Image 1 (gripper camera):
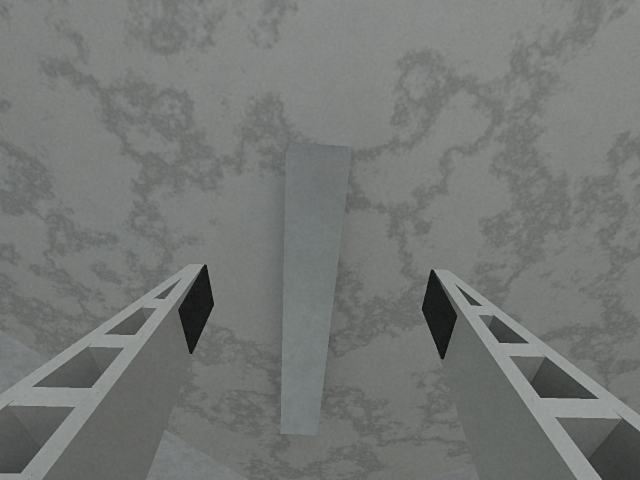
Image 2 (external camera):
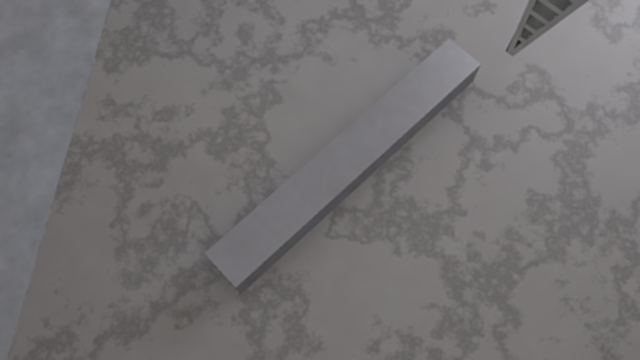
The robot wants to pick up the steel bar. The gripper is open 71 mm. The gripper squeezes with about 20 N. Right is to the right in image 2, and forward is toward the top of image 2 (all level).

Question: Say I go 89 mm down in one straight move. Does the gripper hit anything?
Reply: No
